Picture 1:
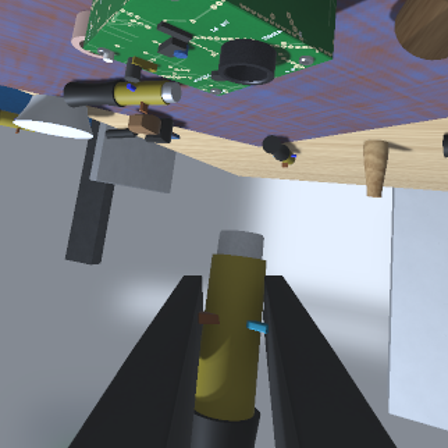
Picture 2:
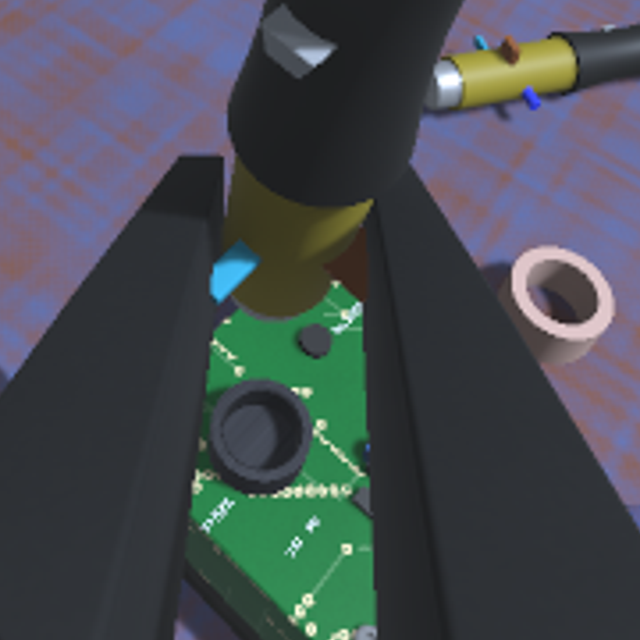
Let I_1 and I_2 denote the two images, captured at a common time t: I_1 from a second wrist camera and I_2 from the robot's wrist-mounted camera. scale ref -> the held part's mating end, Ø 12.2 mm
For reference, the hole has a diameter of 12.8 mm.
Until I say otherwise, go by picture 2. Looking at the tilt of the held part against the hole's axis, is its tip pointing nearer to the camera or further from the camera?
Further
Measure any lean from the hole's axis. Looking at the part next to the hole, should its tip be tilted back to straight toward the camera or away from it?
Its tip should be tilted back toward the camera.
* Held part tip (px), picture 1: [241, 233]
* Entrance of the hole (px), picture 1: [246, 75]
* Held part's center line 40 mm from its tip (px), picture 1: [223, 407]
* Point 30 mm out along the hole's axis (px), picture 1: [234, 176]
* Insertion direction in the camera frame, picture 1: [0.11, -0.97, 0.19]
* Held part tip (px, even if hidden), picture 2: [271, 276]
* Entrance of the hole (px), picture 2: [261, 427]
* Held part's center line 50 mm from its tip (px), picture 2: [340, 61]
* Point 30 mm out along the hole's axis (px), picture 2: [285, 343]
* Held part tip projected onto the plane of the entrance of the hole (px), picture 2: [239, 418]
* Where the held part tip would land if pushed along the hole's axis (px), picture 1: [258, 77]
